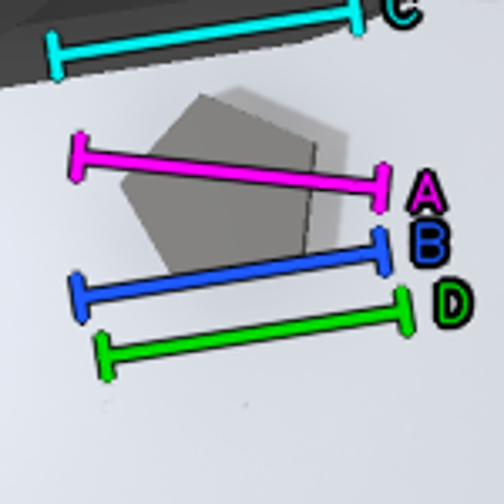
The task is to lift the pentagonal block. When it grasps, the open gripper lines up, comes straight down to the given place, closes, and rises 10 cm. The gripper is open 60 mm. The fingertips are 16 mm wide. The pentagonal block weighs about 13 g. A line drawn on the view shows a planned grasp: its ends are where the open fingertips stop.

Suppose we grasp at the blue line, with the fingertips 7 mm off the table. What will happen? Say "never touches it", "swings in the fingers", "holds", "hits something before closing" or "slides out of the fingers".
holds
